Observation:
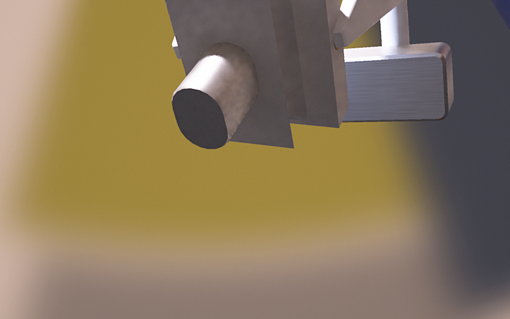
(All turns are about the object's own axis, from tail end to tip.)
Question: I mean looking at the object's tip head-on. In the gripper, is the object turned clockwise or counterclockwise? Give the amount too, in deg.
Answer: Clockwise, 7 deg
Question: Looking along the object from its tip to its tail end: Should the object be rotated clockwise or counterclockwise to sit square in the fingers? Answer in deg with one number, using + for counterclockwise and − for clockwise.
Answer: +7
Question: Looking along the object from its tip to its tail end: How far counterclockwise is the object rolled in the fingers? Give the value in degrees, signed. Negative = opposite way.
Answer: -7
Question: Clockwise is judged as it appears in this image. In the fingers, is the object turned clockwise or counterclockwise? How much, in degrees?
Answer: Clockwise, 7 deg
